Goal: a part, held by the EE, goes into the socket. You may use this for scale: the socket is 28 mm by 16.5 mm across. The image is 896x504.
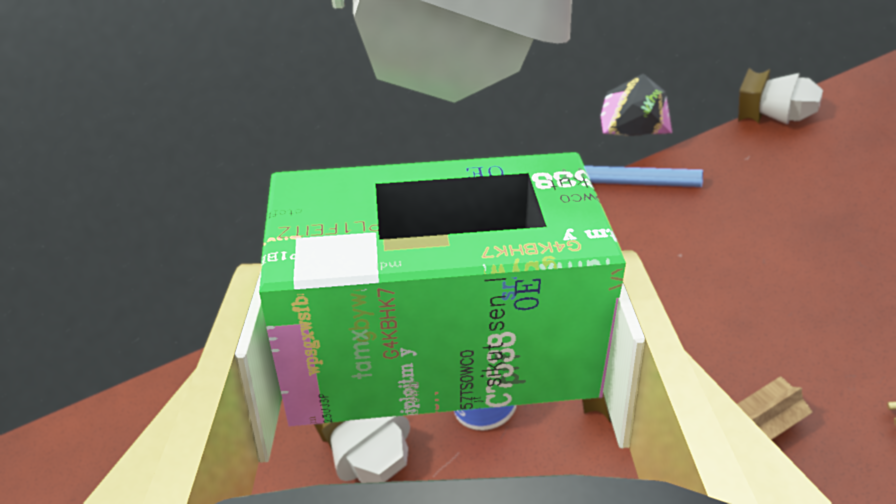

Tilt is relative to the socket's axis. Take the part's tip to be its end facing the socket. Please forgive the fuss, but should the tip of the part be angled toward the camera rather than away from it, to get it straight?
No

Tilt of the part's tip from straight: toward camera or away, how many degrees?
Toward, 5°

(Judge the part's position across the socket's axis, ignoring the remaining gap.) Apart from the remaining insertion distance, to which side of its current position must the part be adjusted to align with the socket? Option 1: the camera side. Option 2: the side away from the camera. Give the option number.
1

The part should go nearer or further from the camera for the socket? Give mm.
Nearer, 4.1 mm.

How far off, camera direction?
4.1 mm too far from the camera.

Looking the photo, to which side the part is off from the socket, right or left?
Left

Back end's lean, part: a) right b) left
a

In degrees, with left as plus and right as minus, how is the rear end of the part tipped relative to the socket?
-21°

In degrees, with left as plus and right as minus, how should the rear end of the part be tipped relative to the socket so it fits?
+21°
